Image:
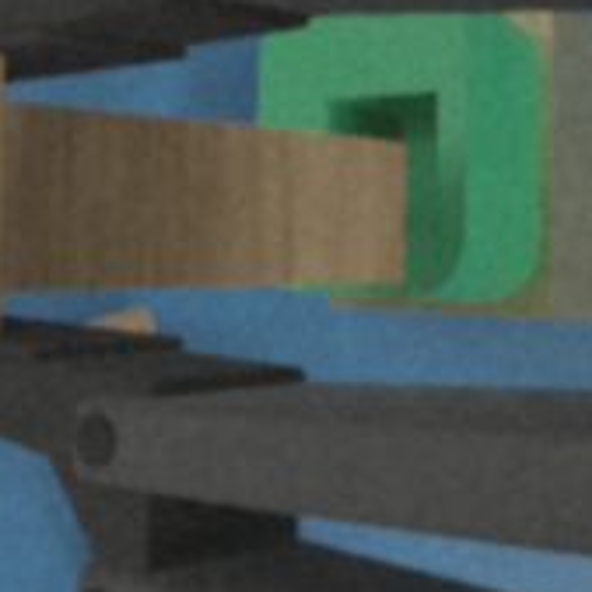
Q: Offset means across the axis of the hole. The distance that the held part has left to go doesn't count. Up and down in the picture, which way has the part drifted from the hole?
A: Down
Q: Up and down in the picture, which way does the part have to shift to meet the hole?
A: Up
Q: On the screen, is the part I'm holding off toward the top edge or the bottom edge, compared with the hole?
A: bottom
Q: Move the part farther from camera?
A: Yes
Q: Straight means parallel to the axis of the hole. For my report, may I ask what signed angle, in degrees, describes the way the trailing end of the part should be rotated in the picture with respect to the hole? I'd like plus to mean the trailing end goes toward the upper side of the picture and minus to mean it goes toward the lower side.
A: +3°
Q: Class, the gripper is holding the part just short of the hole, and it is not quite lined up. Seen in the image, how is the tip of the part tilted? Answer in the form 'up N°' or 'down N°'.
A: up 3°
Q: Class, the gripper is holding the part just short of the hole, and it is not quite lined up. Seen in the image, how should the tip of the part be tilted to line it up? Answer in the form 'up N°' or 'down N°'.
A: down 3°
